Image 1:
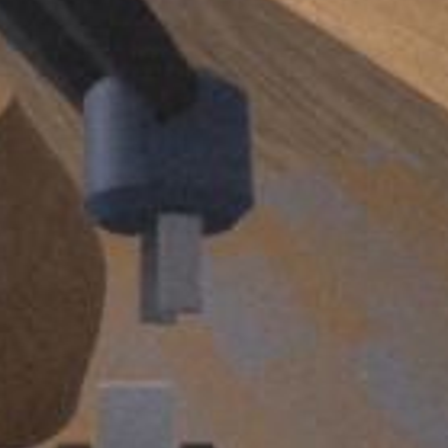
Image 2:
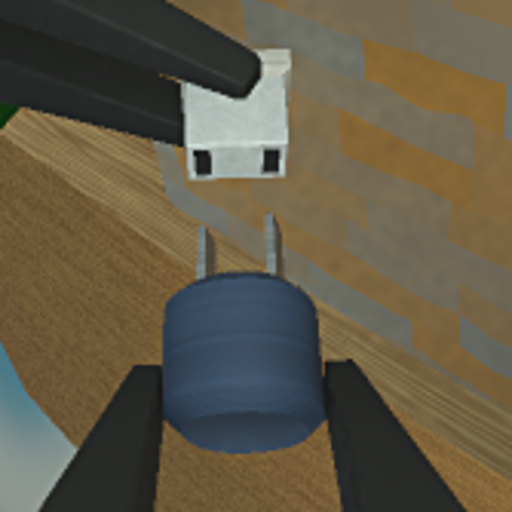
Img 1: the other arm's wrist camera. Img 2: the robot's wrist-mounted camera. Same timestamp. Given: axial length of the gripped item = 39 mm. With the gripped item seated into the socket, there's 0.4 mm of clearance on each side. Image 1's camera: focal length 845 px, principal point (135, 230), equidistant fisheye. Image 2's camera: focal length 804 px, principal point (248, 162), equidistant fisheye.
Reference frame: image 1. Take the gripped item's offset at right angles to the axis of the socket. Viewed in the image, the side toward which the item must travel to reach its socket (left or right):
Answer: Left
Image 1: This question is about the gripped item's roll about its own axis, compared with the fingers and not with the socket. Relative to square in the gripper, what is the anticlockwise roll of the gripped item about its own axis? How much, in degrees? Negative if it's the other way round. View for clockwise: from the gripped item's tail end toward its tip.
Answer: +15
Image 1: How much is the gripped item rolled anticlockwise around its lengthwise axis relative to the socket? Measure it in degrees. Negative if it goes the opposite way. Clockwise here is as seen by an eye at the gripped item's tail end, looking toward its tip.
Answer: +15
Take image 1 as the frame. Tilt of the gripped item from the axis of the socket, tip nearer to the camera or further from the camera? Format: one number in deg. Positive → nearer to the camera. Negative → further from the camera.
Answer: 0
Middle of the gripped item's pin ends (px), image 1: (168, 318)
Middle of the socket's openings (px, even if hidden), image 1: (135, 386)
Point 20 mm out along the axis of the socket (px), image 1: (135, 262)
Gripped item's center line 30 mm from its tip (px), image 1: (166, 140)
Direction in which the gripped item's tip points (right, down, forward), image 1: [0.00, 0.97, -0.25]
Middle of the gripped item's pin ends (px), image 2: (239, 226)
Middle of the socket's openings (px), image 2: (237, 162)
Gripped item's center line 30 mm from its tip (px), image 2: (243, 380)
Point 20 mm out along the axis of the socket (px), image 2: (239, 255)
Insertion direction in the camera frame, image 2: [-0.03, -0.80, 0.60]
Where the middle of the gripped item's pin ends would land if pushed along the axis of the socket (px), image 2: (238, 178)
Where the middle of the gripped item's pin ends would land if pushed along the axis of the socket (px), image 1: (168, 386)
